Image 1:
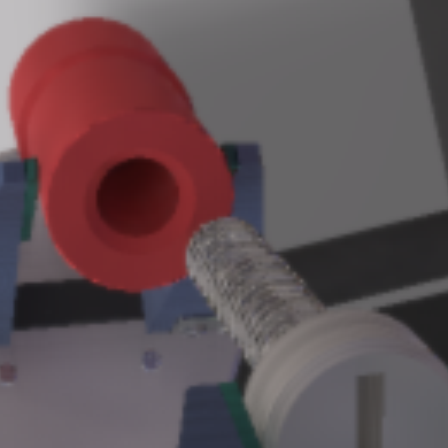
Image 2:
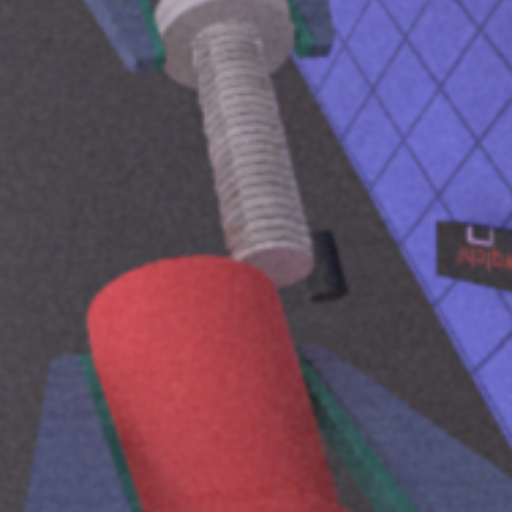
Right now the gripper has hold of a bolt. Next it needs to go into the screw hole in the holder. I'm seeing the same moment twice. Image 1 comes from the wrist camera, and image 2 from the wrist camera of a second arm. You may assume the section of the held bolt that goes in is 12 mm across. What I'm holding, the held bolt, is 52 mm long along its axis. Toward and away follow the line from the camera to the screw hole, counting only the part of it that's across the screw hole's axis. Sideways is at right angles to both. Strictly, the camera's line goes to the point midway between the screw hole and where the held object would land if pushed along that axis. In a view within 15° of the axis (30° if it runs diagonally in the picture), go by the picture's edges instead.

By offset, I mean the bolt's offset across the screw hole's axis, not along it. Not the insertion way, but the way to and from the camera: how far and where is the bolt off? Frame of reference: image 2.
4.6 mm too close to the camera
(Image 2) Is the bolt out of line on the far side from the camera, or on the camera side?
On the camera side, 4.6 mm.
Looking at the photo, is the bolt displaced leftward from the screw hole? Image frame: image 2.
No
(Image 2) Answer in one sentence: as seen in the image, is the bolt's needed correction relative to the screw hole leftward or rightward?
Its needed correction is leftward.
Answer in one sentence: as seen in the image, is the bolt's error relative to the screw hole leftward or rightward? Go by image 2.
Its error is rightward.
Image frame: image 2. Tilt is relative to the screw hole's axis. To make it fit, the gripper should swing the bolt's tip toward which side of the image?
Right
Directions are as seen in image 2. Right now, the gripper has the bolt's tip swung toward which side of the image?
Left
